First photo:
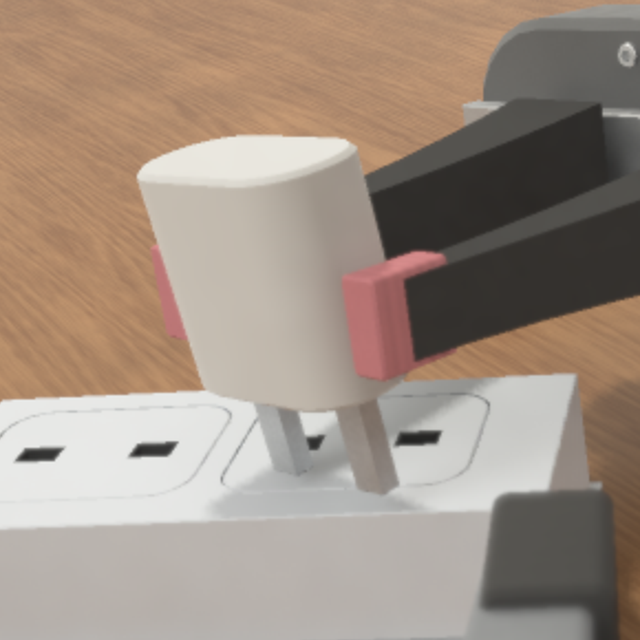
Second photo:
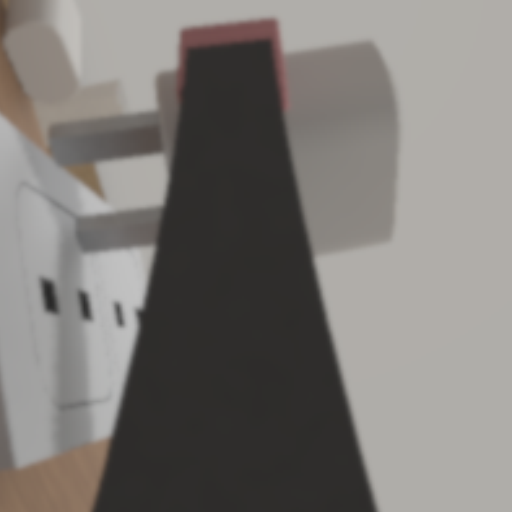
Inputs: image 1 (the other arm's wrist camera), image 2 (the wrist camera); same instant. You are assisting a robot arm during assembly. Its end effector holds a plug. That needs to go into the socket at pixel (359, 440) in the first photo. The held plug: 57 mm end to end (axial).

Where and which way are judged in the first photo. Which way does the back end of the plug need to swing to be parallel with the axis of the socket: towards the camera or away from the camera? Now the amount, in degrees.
4 degrees towards
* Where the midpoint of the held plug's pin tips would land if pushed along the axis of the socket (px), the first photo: (338, 491)
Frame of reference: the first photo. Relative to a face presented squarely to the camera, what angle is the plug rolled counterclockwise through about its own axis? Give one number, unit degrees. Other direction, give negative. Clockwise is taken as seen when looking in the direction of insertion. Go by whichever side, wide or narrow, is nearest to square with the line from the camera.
36
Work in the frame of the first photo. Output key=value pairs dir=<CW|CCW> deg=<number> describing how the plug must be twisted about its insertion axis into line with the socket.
dir=CCW deg=34
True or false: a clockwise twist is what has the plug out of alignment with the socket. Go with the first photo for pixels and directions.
True
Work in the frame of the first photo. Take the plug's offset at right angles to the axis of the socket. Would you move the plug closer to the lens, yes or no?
No
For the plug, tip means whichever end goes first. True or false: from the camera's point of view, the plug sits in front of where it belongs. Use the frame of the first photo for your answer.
True
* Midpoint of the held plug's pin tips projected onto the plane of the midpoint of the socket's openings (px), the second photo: (52, 195)
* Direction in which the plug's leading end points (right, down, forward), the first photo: [0.17, 0.88, 0.44]
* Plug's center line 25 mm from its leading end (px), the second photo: (206, 174)
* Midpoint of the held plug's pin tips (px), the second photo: (65, 193)
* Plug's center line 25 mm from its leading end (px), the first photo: (297, 344)
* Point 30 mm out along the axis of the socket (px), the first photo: (329, 287)
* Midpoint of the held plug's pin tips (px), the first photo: (335, 479)
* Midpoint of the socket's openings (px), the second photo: (68, 301)
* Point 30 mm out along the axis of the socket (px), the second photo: (241, 269)
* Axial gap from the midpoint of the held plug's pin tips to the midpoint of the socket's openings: 2.5 mm
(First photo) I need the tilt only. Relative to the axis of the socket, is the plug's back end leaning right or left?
Left
